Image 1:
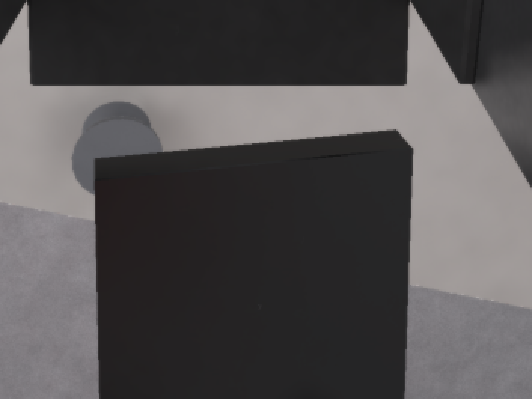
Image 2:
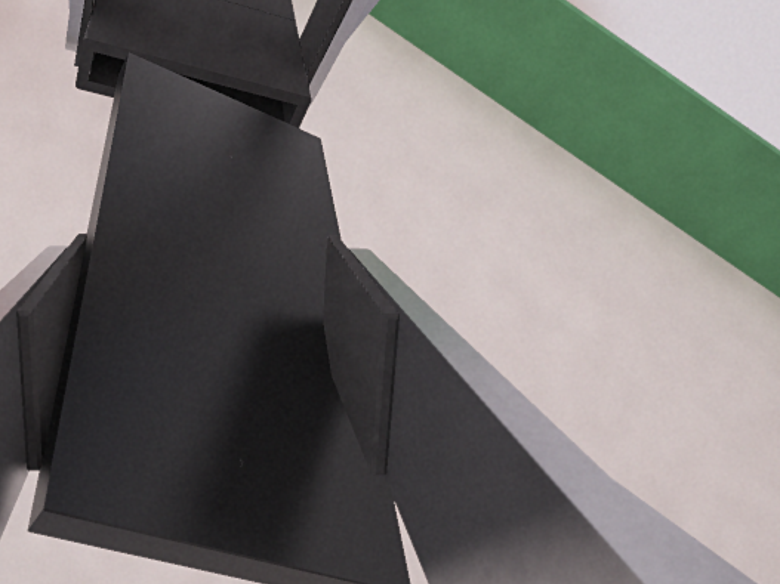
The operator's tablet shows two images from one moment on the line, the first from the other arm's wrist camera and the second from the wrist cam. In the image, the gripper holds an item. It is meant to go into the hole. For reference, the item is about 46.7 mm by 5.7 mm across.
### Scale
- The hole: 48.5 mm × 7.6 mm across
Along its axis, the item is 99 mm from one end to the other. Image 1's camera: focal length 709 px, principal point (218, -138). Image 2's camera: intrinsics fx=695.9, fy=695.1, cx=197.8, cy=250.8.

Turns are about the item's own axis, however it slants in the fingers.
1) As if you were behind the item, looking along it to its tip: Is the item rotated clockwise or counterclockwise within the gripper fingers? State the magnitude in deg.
Clockwise, 26°

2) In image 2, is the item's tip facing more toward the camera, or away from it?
Away

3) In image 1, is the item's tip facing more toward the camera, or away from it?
Toward
